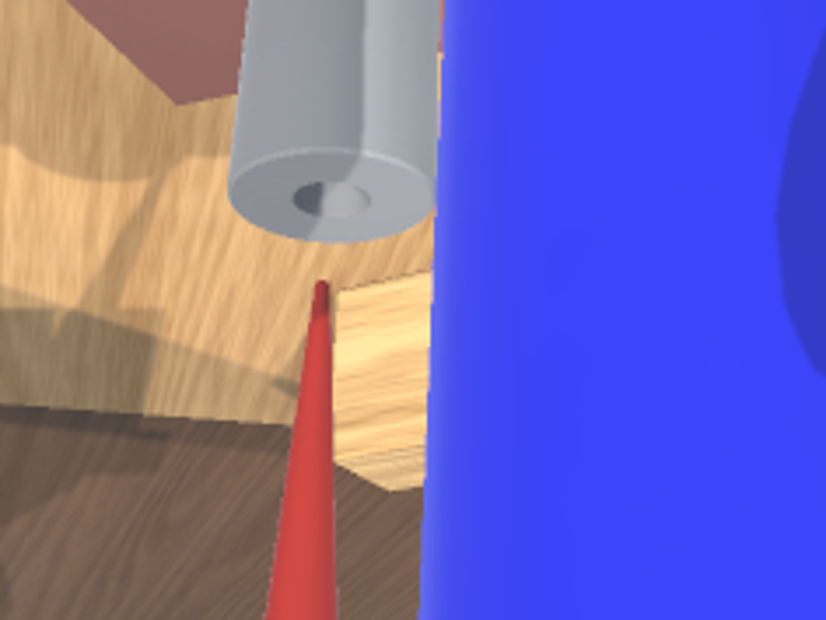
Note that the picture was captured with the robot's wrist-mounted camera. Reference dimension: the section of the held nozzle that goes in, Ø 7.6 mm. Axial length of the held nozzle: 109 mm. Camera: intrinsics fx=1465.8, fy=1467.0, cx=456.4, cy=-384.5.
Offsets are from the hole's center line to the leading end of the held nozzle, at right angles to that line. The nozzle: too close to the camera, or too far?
Too close
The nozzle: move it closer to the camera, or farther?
Farther
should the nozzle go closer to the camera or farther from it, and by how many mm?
farther from the camera, 6.6 mm
